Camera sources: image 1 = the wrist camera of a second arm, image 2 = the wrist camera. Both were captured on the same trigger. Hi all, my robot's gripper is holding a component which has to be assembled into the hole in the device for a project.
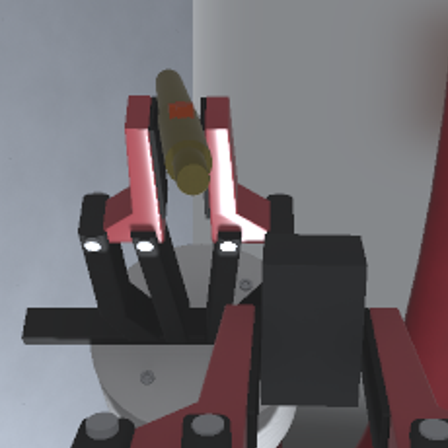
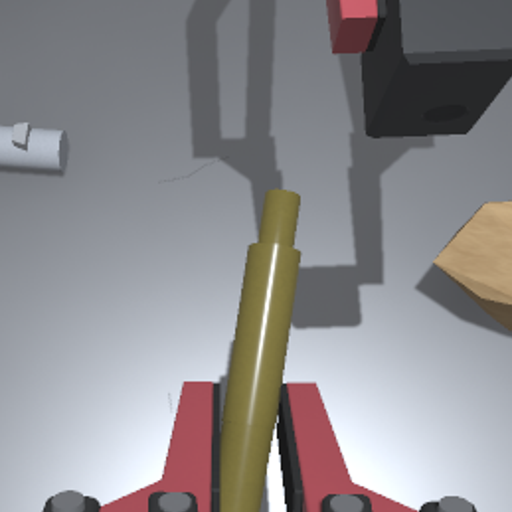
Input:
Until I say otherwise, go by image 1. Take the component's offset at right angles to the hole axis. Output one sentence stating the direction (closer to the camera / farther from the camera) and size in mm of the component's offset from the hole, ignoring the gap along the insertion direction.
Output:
The component is 16 mm closer to the camera.
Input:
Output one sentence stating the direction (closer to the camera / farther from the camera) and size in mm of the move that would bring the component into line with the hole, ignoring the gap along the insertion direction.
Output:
Move it 16 mm farther from the camera.
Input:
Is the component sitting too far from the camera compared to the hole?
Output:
No
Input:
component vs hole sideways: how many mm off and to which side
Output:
28 mm, left
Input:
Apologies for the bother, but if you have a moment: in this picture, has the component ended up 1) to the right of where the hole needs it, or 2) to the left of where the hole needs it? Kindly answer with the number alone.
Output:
2
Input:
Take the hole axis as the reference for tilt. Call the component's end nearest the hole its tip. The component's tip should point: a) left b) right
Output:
a
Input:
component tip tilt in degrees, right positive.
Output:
11
